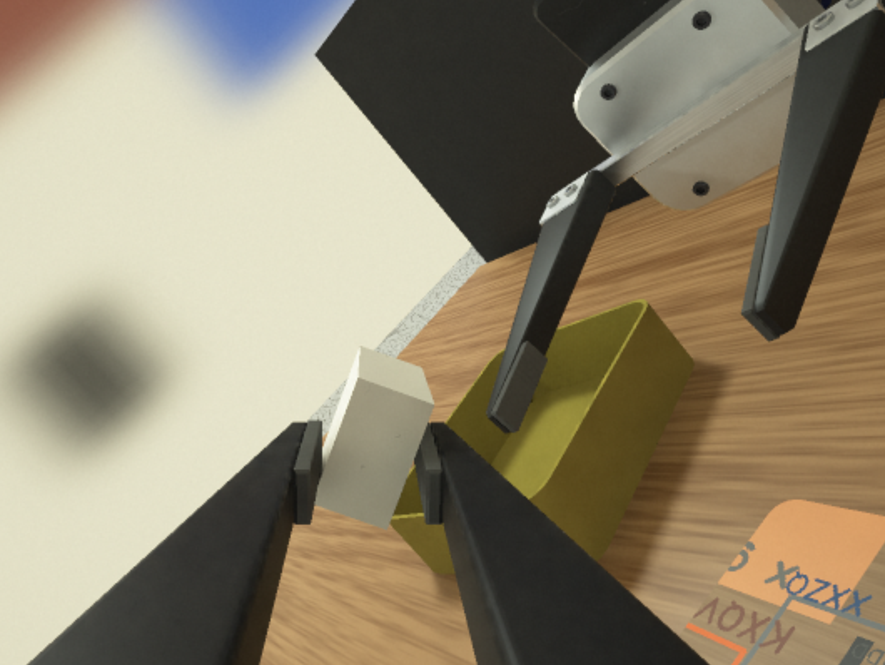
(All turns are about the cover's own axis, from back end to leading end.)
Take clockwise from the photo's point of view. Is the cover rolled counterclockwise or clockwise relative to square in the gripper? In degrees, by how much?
Clockwise, 20 degrees
